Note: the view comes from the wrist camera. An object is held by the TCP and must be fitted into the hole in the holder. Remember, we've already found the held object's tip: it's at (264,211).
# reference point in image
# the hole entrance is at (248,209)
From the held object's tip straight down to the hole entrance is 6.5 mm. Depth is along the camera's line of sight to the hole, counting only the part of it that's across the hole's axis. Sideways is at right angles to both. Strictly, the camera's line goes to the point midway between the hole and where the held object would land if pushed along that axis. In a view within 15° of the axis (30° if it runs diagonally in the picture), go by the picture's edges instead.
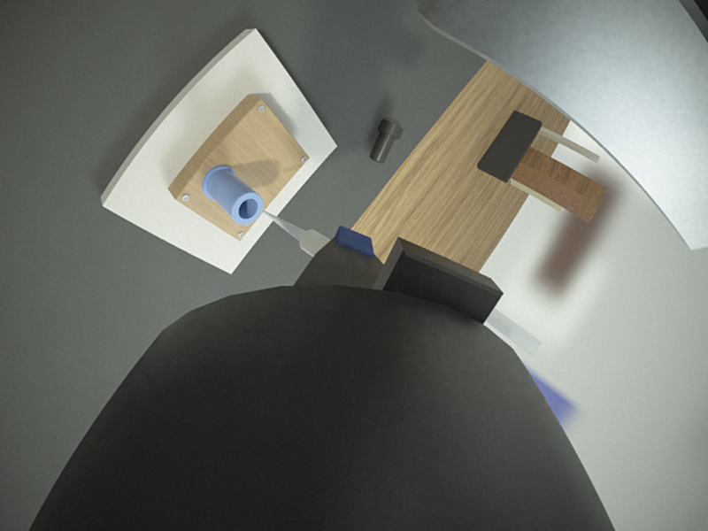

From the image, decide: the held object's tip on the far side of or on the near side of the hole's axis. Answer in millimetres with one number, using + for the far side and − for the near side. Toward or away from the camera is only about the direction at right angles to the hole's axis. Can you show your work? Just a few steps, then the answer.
Tip at (264,211), hole at (248,209)
Gap along the axis ≈ 6.5 mm
Pushed straight in, it lands at (259,207)
Its miss has a component of 7.4 px to the far side
Scale that way ≈ 1.19 px/mm
Offset = 7.4 / 1.19 = 6.2 mm
Answer: 6.2
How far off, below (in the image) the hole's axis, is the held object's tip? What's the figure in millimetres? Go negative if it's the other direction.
-5.2
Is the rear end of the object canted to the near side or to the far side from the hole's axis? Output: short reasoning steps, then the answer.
Tip at (264,211)
50 mm back along its center line: (315,244)
If it were straight, that would be at (313,252)
The difference has a component of 3.7 px to the near side
At about 1.15 px/mm, that's 3.7 / 1.15 = 3.2 mm
Its rear end leans asin(3.2 / 50) = 4° that way, so its tip points to the far side
Answer: Near side
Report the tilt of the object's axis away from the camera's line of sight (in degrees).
38
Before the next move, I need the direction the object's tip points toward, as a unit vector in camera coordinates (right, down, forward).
[-0.71, -0.45, 0.55]
